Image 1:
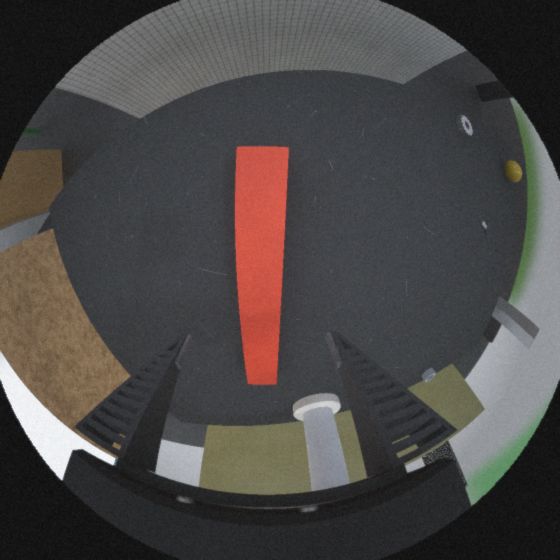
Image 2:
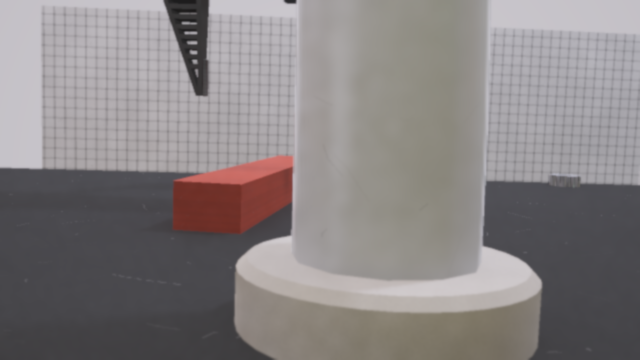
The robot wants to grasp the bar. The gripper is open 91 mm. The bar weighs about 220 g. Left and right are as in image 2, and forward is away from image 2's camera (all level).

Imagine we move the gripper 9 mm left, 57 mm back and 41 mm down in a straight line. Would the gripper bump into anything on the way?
No.
